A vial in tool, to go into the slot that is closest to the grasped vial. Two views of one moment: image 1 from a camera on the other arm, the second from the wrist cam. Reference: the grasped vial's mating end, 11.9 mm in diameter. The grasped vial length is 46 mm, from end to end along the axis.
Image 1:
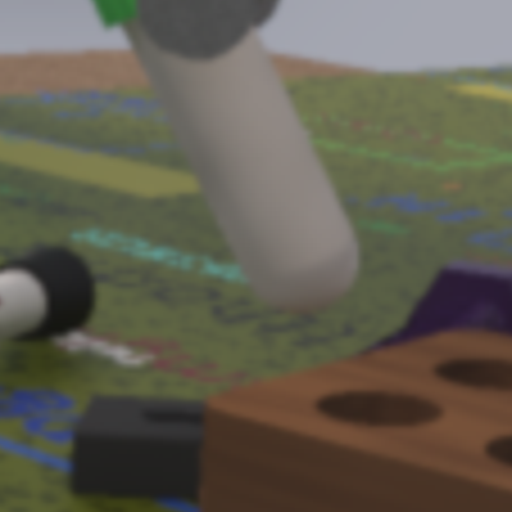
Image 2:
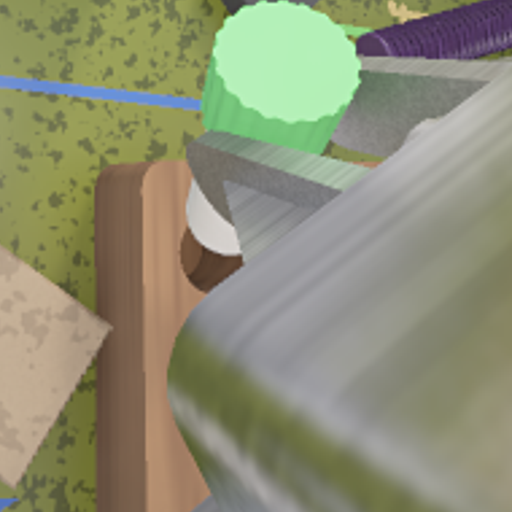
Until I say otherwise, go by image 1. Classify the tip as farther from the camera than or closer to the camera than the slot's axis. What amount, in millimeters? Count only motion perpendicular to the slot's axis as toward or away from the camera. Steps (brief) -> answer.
Image 1: tip at [324, 307], slot at [379, 408]
Image 2: tip at [222, 226], slot at [218, 252]
Let g be the gap along the axis, d the offset away from image 1's camera, and s the offset to the right in image 1
s ≈ -6.3 mm
In image 1 it looks 10.0 mm out along the axis: 0.96 g + 0.27 d = 10.0
In image 2 it looks -3.8 mm across the axis (down is positive): -0.73 d + 0.68 s = -3.8
Solving: g = 10.6 mm, d = -0.7 mm
Final answer: Closer, 0.7 mm

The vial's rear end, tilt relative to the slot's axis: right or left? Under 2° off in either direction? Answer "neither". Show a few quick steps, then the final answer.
Tip at [324, 307]
20 mm back along its center line: [239, 130]
If it were straight, that would be at [337, 114]
The difference has a component of 97.3 px left
At about 10.08 px/mm, that's 97.3 / 10.08 = 9.7 mm
Its rear end leans asin(9.7 / 20) = 29° that way, so its tip points right
Final answer: Left
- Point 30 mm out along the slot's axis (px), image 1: [400, 123]
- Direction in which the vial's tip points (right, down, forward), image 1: [0.41, 0.90, 0.18]
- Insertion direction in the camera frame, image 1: [-0.09, 0.98, 0.19]
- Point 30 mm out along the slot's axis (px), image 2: [324, 271]
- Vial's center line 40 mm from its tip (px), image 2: [275, 87]
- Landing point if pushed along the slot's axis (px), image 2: [192, 223]
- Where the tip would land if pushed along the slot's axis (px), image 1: [318, 406]

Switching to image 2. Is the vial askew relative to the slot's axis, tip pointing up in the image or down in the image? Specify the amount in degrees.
Down, 21°

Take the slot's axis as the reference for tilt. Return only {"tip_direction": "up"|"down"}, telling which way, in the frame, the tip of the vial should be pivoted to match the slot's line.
{"tip_direction": "up"}
